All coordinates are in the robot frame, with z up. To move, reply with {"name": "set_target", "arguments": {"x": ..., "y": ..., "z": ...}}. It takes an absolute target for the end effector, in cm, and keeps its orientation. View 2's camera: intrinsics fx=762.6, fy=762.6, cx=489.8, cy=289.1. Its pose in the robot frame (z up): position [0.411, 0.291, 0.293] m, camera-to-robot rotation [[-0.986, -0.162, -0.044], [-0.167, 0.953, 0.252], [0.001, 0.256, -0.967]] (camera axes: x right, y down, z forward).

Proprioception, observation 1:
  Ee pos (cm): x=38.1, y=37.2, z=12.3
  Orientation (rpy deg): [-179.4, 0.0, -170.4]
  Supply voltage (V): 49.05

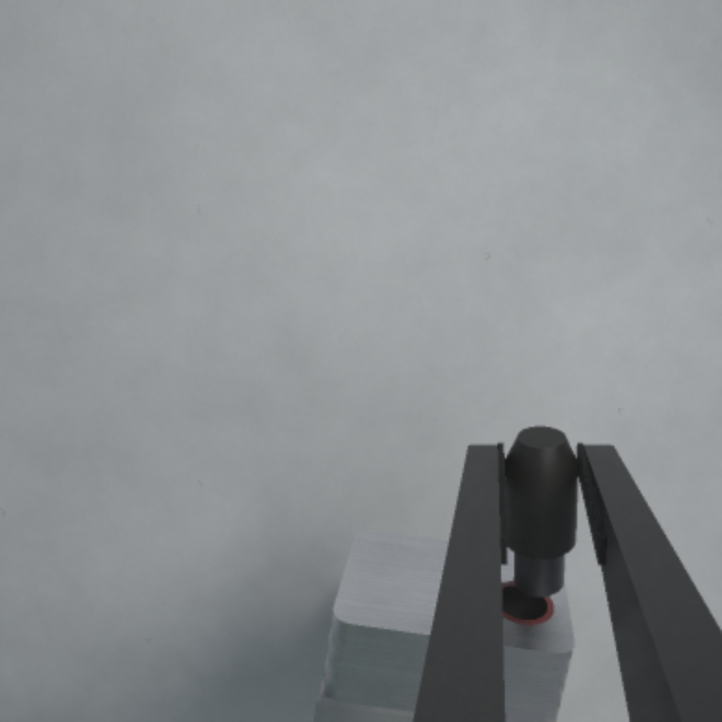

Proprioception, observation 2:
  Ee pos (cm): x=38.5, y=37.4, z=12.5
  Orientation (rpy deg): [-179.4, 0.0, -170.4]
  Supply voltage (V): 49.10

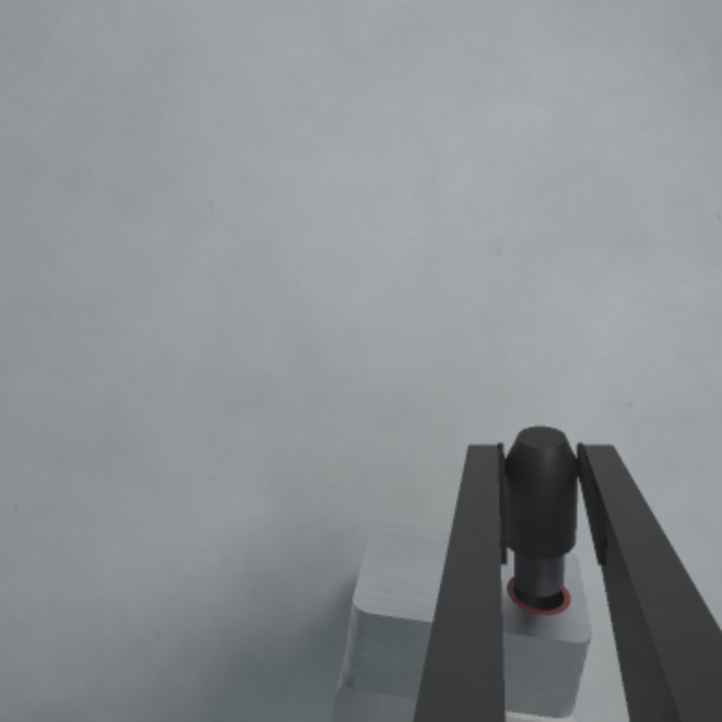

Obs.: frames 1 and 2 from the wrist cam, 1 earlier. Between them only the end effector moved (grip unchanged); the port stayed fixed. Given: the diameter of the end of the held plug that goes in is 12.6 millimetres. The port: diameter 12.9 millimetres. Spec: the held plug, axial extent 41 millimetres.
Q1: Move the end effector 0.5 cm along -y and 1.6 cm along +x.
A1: {"name": "set_target", "arguments": {"x": 40.1, "y": 36.9, "z": 12.5}}
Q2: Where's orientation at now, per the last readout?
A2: [-179.4, 0.0, -170.4]
